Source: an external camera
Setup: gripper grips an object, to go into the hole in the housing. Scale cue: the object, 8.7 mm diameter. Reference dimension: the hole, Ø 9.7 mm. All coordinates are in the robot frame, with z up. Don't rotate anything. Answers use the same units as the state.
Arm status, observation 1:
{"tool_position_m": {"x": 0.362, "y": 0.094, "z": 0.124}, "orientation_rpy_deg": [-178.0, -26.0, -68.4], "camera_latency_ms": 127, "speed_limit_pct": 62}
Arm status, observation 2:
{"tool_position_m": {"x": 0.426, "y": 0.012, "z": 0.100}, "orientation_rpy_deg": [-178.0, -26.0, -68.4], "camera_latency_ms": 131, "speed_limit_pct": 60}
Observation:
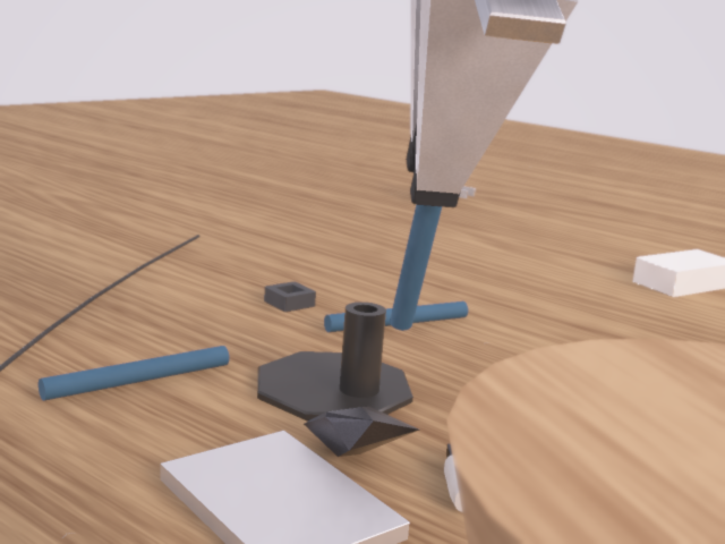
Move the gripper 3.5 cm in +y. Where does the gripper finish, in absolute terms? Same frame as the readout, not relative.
{"x": 0.426, "y": 0.047, "z": 0.100}
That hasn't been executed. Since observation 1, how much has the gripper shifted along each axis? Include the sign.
{"x": 0.064, "y": -0.082, "z": -0.024}
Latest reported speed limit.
60%
